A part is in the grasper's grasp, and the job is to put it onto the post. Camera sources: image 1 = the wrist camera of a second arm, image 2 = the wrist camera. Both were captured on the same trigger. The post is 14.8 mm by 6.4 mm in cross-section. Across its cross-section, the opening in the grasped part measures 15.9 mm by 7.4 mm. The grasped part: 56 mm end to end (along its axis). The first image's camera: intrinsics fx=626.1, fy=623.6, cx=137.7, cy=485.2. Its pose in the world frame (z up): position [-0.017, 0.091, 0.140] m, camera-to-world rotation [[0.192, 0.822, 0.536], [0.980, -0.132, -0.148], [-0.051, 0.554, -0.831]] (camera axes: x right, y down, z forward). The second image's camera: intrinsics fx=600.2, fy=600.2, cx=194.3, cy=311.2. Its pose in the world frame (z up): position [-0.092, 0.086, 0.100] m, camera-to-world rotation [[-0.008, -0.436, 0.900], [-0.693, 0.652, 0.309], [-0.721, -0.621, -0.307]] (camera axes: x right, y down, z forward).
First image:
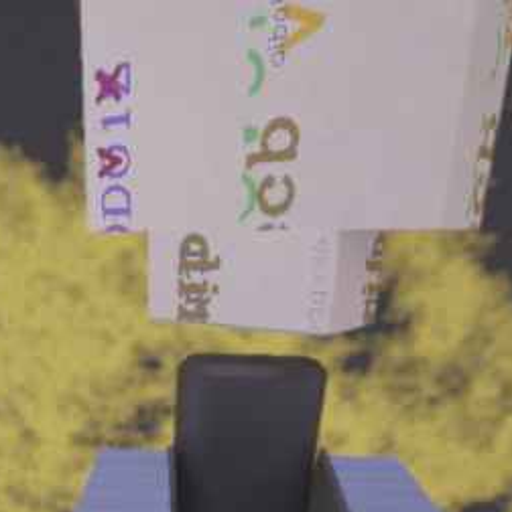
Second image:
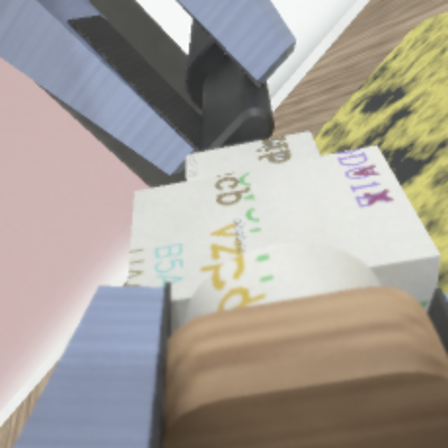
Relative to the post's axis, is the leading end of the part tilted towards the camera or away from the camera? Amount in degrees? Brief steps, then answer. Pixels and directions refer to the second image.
If it were straight, the part would be seen about 28° from end-on
It's seen about 30° from end-on
Its tail end leans 30 - 28 = 2° away from the camera, so its leading end points towards the camera
Final answer: Towards, 2°
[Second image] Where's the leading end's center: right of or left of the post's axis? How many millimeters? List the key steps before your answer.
Leading end at (251, 174), post at (236, 148)
Gap along the axis ≈ 3.0 mm
Pushed straight on, it lands at (251, 166)
Its miss has a component of 13.0 px right
Scale that way ≈ 6.12 px/mm
Offset = 13.0 / 6.12 = 2.1 mm
Final answer: Right, 2.1 mm
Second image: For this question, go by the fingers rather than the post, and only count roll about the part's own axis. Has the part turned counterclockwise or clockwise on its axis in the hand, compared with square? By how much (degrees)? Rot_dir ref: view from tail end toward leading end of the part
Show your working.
Across its leading end, its midline runs from (191, 186) to (313, 163)
Square in the fingers, that would run from (190, 175) to (313, 174)
So it's rolled about 12° counterclockwise
Final answer: Counterclockwise, 12°
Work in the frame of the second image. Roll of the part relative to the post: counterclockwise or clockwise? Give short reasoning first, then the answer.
Across its leading end, its midline runs from (191, 186) to (313, 163)
Matched to the post, that would run from (211, 215) to (297, 129)
So it's rolled about 39° clockwise
Final answer: Clockwise
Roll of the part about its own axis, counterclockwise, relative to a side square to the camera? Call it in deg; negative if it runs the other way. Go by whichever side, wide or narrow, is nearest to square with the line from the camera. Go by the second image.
-4
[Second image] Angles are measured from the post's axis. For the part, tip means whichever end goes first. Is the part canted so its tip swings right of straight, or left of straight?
Left
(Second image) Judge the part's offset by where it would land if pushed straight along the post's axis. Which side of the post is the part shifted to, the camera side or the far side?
The far side, 3.4 mm.
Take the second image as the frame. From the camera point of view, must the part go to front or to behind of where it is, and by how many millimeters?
To front, 3.4 mm
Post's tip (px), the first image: (253, 359)
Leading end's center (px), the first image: (257, 321)
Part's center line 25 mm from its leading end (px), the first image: (276, 27)
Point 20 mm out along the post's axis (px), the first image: (277, 125)
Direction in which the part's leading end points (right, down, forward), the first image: [0.00, 0.93, 0.37]
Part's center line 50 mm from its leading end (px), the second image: (305, 420)
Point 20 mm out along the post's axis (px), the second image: (240, 213)
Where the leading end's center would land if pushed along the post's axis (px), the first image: (254, 350)
